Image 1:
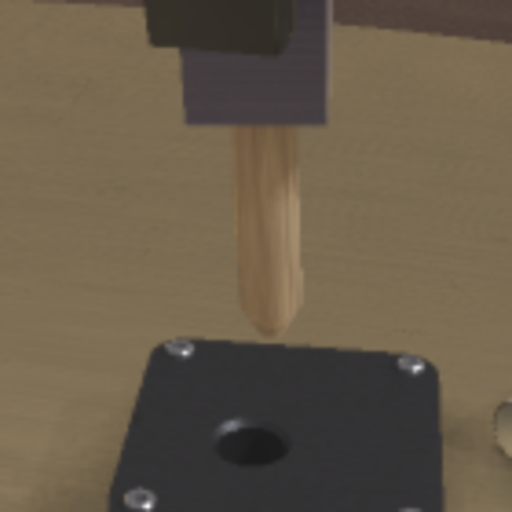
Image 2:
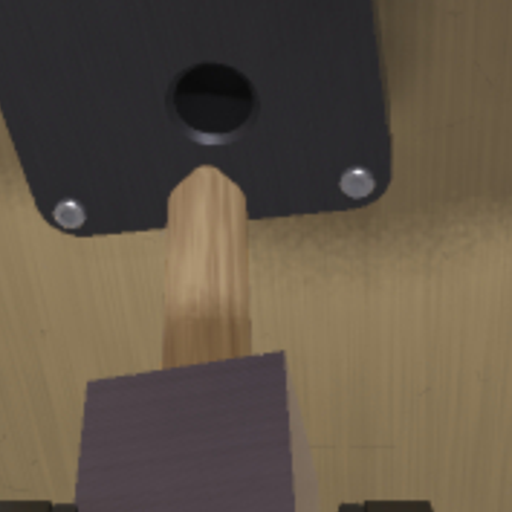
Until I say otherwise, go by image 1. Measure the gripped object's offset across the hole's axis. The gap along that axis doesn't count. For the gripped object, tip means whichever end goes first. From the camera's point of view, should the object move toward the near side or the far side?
Toward the far side.
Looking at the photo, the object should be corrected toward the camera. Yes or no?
No
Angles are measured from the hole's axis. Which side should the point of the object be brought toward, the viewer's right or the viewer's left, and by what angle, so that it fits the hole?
The viewer's left, 3.7°
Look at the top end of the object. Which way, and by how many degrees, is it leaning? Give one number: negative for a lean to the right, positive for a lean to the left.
+3.7°
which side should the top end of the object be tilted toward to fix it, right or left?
right
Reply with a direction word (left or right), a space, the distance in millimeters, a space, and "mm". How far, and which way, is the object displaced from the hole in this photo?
right 2.9 mm
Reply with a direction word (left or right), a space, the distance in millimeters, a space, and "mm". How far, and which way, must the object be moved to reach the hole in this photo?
left 2.9 mm
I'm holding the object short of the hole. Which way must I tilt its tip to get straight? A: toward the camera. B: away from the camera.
A
